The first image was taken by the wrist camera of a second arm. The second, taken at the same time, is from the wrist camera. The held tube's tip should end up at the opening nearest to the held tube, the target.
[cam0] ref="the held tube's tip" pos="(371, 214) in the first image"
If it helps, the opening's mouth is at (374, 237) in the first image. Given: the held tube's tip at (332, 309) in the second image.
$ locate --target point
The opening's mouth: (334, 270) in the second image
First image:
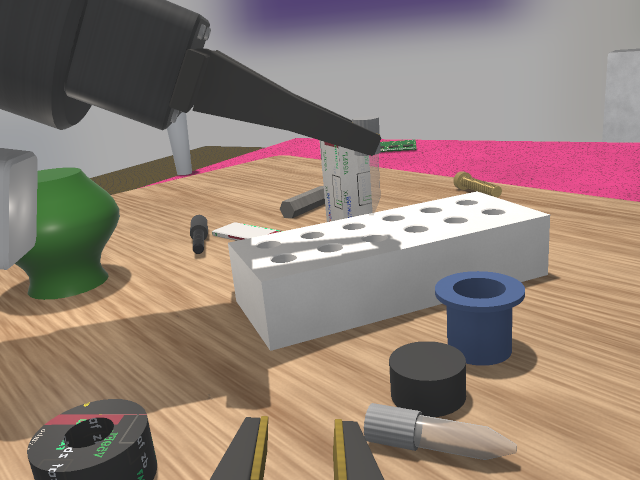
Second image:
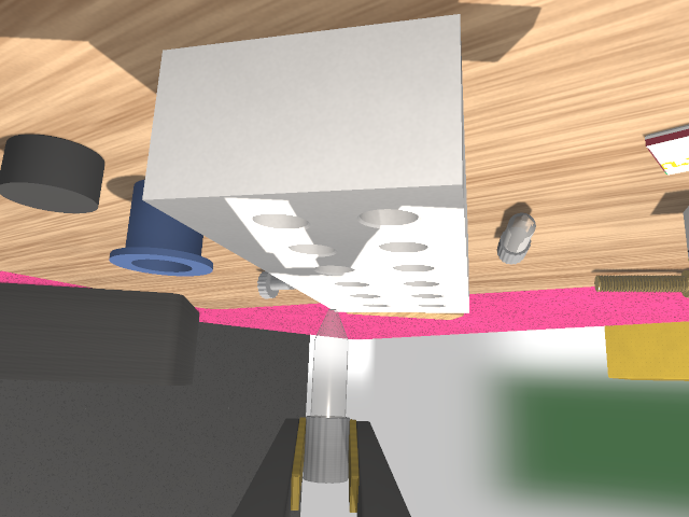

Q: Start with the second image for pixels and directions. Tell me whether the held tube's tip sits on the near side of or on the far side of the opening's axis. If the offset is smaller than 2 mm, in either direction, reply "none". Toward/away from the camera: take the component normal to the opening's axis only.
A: none
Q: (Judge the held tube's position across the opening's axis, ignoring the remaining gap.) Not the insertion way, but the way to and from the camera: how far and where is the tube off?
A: 1 mm too close to the camera
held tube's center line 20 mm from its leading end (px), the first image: (368, 167)
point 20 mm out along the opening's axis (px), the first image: (371, 191)
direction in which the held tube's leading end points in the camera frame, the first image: [0.09, 0.94, 0.32]
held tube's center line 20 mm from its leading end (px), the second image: (329, 391)
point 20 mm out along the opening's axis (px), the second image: (331, 349)
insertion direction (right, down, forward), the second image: [0.04, -0.97, 0.23]
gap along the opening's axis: 10 mm
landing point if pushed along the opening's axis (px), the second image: (334, 270)
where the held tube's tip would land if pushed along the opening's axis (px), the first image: (372, 238)
